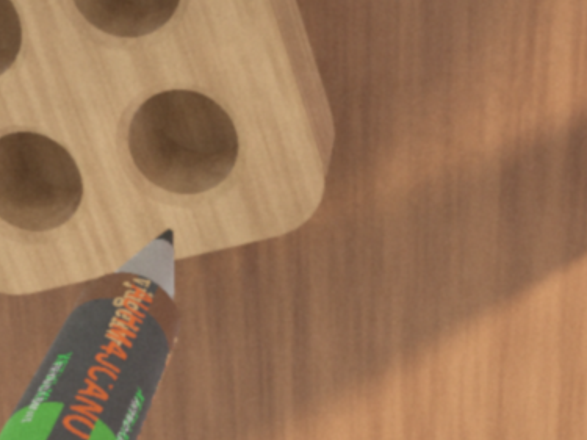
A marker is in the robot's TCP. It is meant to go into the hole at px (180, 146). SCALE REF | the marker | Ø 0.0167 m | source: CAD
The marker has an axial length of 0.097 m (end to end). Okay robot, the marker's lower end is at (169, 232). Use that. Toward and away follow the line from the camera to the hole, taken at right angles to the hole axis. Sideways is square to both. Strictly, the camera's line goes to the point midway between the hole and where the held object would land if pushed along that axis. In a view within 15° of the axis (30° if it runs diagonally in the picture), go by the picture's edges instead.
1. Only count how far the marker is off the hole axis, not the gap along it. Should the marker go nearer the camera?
Yes
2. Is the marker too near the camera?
No
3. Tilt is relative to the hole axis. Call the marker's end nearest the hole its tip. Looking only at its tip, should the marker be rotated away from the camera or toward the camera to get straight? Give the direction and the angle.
Away from the camera, 2.2°
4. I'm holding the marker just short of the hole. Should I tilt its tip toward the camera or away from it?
Away from the camera.
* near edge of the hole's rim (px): (205, 99)
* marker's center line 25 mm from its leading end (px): (134, 305)
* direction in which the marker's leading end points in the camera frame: [0.16, -0.38, 0.91]
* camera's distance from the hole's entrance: 19.9 cm
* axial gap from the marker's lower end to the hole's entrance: 7.5 mm
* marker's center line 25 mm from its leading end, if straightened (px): (135, 300)
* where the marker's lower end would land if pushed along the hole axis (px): (178, 215)
